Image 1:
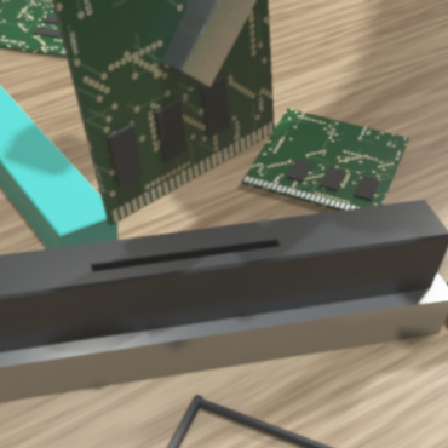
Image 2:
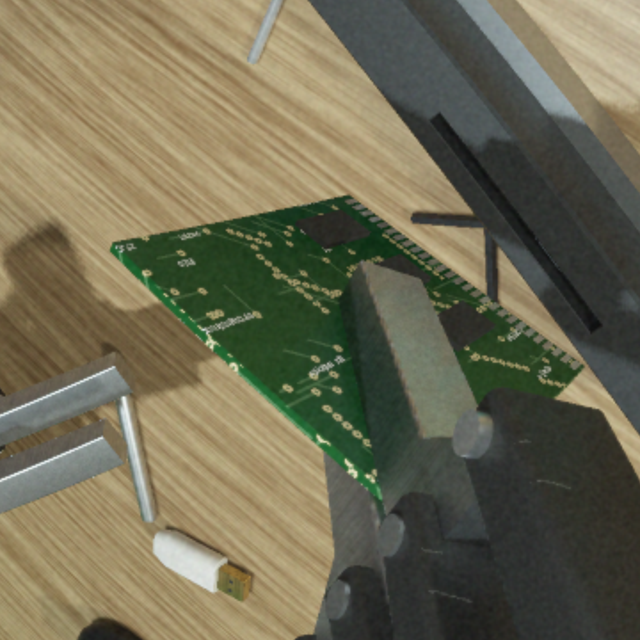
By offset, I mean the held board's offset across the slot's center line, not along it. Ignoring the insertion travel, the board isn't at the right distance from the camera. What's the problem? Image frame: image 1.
It's too close to the camera.

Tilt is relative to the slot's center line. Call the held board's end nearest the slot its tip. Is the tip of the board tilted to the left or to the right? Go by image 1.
The tip is tilted to the right.

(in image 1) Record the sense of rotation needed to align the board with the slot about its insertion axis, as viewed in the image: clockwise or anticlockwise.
clockwise

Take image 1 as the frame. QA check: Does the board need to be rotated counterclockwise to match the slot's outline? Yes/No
No

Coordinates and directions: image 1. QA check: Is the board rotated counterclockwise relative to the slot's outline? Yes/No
Yes
